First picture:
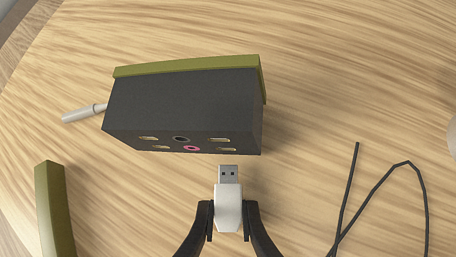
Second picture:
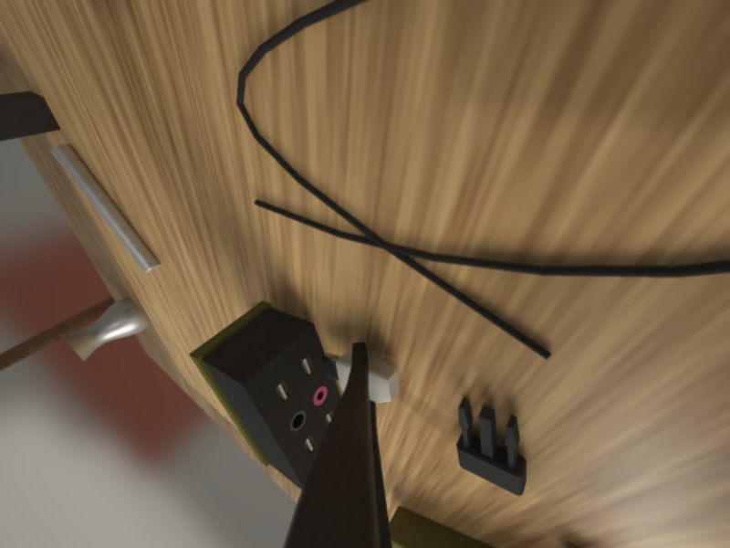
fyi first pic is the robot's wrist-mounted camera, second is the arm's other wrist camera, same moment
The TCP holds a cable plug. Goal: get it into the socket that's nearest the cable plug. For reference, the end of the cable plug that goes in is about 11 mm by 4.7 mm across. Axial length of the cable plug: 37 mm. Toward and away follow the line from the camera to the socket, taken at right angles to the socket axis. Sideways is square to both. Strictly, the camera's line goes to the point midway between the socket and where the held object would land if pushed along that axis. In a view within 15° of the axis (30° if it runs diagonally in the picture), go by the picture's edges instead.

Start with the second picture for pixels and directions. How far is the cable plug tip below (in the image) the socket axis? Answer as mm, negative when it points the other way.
-5
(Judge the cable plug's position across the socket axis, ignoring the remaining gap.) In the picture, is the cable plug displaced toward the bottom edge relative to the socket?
No
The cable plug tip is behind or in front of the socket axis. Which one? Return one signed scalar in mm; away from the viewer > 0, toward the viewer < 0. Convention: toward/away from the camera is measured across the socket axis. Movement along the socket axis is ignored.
2
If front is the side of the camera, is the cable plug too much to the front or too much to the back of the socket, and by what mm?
Too much to the back, 2 mm.
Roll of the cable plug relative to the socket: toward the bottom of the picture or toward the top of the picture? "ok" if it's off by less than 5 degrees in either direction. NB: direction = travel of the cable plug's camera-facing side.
up
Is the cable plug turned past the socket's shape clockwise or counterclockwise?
clockwise
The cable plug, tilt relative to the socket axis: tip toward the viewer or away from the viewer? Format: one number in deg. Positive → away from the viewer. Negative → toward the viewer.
4
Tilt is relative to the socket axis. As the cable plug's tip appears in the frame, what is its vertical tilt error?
Tip tilted down
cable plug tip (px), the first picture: (228, 165)
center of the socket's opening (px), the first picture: (225, 149)
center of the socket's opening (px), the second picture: (308, 367)
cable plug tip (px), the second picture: (326, 364)
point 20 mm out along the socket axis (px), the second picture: (340, 382)
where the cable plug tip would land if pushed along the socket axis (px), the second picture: (314, 359)
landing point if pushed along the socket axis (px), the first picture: (229, 151)
